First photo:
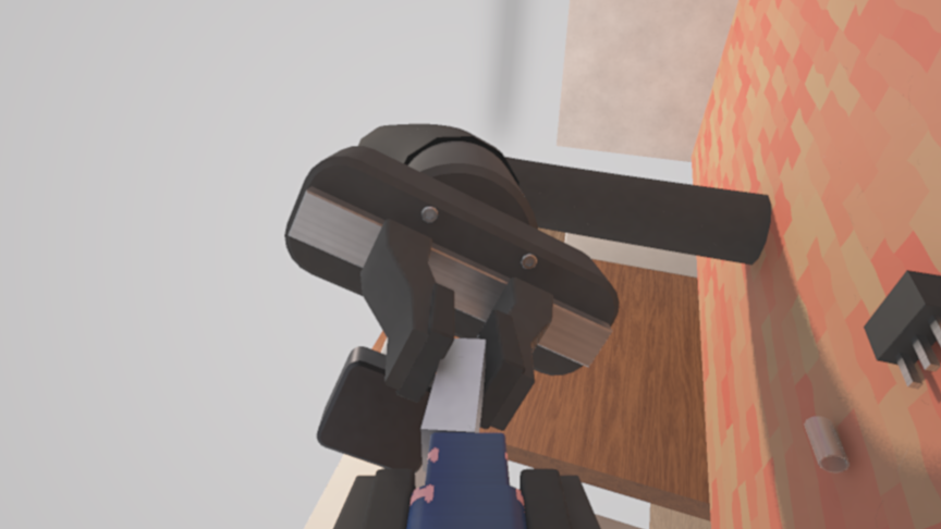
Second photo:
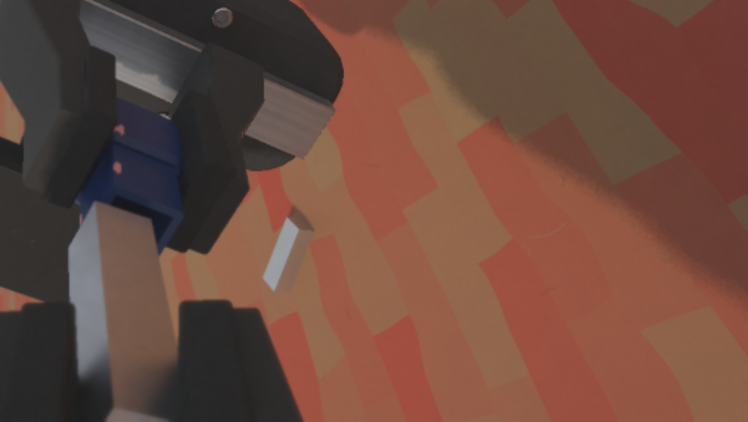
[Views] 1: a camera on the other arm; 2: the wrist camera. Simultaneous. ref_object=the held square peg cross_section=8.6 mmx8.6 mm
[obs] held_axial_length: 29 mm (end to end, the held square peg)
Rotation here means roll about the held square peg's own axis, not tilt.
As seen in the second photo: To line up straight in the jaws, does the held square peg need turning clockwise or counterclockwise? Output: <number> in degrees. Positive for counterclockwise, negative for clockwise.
+27.2

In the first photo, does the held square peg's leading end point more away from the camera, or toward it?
toward
